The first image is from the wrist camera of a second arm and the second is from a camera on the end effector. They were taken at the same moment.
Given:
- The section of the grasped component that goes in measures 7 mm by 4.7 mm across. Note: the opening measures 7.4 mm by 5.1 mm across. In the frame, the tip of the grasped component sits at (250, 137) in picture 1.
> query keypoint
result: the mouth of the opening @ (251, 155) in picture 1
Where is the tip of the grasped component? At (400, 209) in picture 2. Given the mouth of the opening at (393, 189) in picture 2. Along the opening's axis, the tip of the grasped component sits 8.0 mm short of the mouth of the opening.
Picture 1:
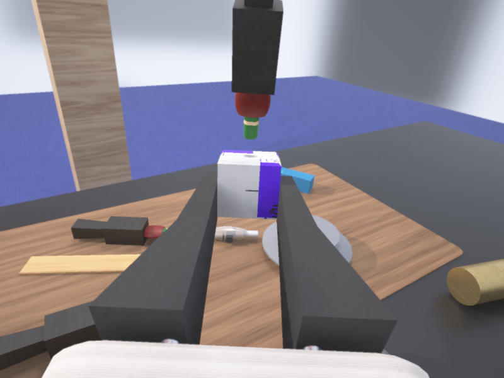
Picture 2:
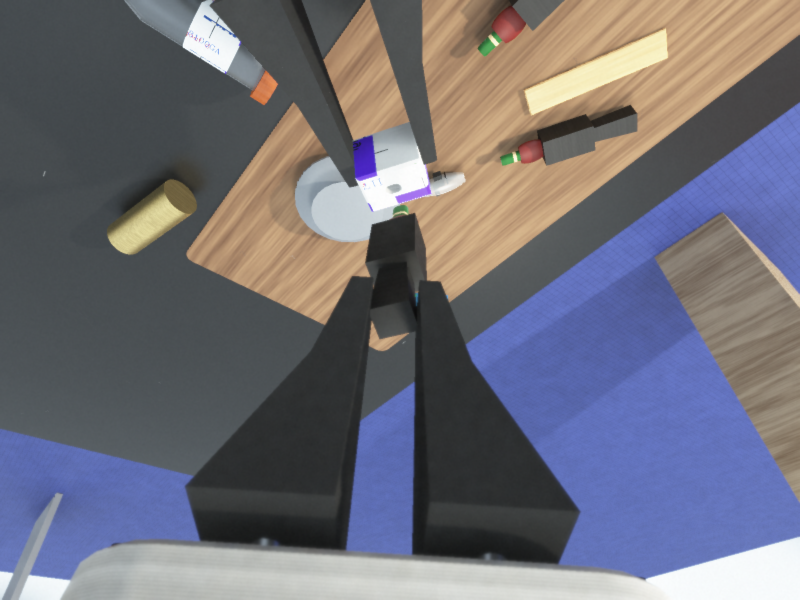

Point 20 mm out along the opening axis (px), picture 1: (253, 113)
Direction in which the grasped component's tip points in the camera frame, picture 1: [-0.05, 0.73, 0.68]
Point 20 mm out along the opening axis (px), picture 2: (397, 221)
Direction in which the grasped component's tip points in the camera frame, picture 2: [0.04, -0.54, 0.84]
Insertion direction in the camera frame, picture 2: [-0.09, -0.80, 0.59]
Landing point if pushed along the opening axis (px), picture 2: (398, 197)
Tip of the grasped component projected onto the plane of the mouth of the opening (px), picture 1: (249, 152)
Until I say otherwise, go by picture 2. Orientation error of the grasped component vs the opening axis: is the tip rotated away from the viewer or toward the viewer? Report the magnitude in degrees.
Away, 21°
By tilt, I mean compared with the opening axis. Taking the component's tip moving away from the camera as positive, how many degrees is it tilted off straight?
21°
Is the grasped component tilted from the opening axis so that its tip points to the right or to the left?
Right
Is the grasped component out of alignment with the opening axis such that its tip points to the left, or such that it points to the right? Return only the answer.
Right
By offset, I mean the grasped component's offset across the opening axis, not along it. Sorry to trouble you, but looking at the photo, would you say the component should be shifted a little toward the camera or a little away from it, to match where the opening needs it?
toward
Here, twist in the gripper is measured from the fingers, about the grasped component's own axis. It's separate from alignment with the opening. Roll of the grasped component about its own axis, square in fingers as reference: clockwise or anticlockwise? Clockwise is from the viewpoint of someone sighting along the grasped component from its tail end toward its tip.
Anticlockwise
